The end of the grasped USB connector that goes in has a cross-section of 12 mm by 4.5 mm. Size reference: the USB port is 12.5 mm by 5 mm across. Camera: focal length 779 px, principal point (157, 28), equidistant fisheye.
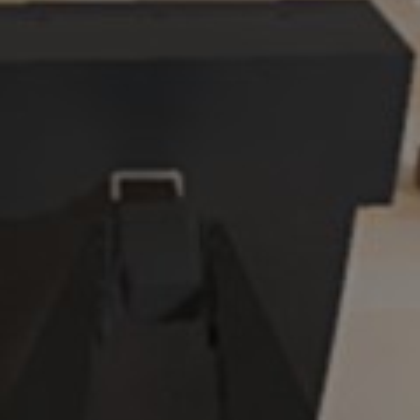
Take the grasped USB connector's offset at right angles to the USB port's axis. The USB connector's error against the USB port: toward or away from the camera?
Toward

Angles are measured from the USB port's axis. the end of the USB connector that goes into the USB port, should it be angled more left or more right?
right

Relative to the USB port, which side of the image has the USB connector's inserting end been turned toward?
Left
